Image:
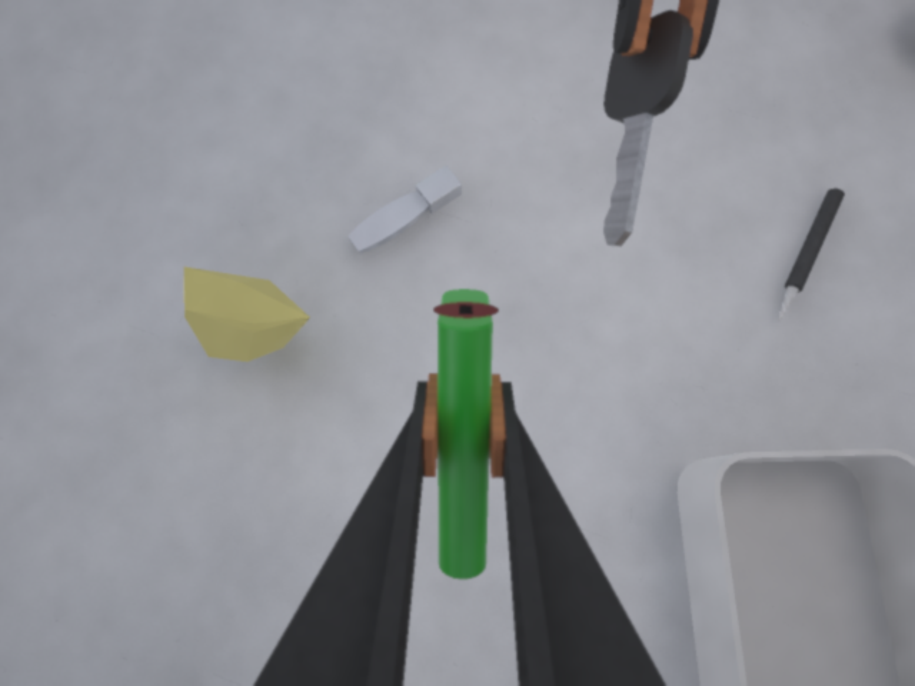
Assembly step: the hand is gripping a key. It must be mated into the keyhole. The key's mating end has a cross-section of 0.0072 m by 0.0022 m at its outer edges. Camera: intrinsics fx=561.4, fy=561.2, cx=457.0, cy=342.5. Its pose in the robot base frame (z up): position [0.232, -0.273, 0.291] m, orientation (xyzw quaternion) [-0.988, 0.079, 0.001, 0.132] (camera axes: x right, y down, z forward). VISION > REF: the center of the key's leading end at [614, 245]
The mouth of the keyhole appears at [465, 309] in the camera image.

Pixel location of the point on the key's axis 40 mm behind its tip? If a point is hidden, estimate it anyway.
[647, 56]

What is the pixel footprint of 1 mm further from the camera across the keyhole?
1.4

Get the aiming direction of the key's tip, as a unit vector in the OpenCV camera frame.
[-0.15, 0.98, 0.09]

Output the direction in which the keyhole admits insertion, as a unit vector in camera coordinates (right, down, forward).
[-0.01, 0.95, 0.31]

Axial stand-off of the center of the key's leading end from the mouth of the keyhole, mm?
11.0 mm

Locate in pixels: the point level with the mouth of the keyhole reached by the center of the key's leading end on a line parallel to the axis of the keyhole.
[609, 295]

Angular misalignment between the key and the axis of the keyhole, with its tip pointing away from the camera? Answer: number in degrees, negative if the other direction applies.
-13.9

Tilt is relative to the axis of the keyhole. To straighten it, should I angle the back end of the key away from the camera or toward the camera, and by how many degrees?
Toward the camera, 13.9 degrees

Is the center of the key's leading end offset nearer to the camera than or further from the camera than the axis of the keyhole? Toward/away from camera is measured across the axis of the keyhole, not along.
Further

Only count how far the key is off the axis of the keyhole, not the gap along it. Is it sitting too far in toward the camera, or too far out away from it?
Too far out away from it

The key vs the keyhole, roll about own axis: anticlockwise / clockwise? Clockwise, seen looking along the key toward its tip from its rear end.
Anticlockwise

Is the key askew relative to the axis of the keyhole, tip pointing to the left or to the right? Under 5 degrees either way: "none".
Left

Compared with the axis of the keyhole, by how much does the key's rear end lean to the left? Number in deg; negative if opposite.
-6.4

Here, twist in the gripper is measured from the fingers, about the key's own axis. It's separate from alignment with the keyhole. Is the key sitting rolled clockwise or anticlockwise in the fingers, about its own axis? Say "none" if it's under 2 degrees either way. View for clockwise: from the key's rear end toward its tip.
Anticlockwise

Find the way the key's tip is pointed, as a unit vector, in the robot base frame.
[-0.30, -0.89, -0.34]

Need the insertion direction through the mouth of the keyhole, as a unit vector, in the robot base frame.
[-0.15, -0.83, -0.54]

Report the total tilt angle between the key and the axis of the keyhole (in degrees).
15.3 degrees
